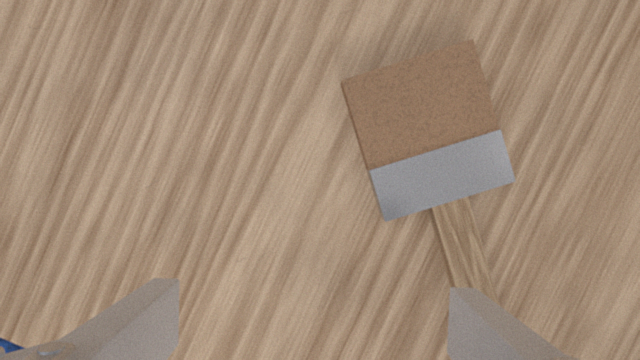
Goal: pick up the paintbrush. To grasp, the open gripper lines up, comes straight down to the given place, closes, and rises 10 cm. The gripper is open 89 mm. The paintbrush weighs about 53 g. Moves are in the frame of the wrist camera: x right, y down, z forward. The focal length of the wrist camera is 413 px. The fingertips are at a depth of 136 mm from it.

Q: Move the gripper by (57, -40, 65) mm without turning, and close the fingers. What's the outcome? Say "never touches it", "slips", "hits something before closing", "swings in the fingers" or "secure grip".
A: secure grip

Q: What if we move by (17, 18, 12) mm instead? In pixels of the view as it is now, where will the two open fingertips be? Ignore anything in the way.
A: (239, 352) and (486, 359)

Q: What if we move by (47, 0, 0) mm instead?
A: (321, 312) and (590, 320)

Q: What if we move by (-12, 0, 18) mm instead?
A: (164, 296) and (401, 303)

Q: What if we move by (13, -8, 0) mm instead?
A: (219, 288) and (489, 296)

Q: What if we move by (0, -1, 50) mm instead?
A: (217, 275) and (413, 281)

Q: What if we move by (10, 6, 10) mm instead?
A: (217, 321) and (469, 328)
